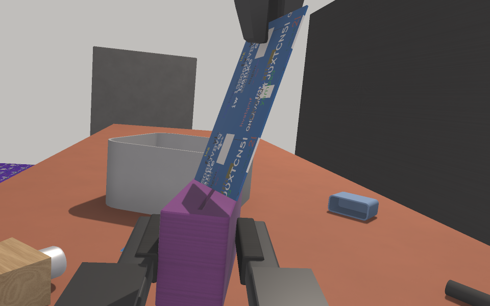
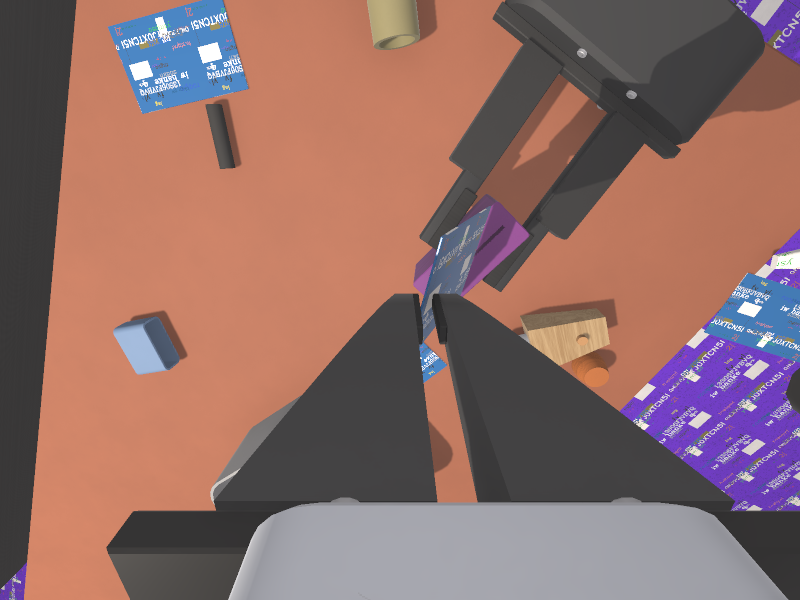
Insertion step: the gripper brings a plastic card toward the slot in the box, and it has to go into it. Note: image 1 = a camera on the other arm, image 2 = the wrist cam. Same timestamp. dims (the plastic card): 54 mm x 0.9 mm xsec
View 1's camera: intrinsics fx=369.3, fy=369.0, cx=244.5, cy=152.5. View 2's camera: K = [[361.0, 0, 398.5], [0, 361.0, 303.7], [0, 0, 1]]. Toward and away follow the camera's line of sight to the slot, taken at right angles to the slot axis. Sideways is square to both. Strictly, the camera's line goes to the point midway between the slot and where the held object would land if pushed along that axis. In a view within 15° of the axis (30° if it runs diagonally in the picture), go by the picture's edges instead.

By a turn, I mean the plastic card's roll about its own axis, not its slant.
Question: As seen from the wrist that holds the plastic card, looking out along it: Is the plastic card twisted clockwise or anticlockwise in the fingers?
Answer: Clockwise

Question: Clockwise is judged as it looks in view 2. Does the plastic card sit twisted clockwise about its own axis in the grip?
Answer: Yes
